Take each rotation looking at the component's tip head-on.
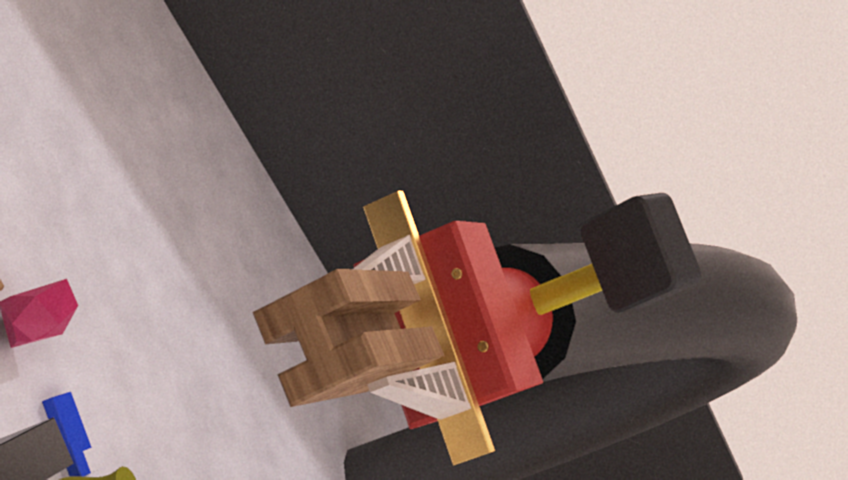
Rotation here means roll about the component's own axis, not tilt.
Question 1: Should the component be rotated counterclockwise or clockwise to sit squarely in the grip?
Clockwise
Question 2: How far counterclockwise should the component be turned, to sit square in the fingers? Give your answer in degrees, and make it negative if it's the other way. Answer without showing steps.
-4
